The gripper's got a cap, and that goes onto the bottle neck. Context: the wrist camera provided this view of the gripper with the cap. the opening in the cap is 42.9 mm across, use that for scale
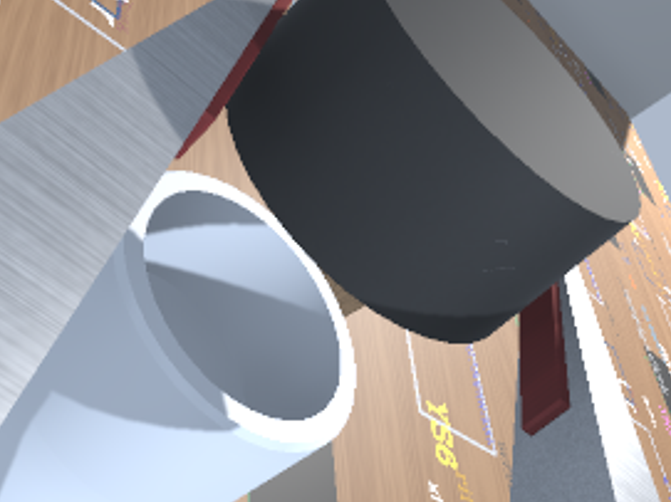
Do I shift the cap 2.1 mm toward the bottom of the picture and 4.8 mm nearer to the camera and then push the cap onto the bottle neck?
No. Swing the cap's tail end 7° toward the bottom of the picture and 2° further from the camera, pivoting on its leading end. Then make that move, and guide it straight on.
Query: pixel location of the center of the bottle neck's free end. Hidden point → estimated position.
(251,300)
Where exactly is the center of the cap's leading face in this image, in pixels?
(375,193)
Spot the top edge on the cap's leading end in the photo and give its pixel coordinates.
(254,57)
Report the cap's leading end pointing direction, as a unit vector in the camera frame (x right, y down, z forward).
[-0.71, 0.62, 0.34]
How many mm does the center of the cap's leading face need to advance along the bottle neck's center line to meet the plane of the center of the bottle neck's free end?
20.9 mm
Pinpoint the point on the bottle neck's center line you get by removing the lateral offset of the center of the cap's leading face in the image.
(372,215)
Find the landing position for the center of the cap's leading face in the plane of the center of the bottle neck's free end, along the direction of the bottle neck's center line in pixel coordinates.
(258,276)
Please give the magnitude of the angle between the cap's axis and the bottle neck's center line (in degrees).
7
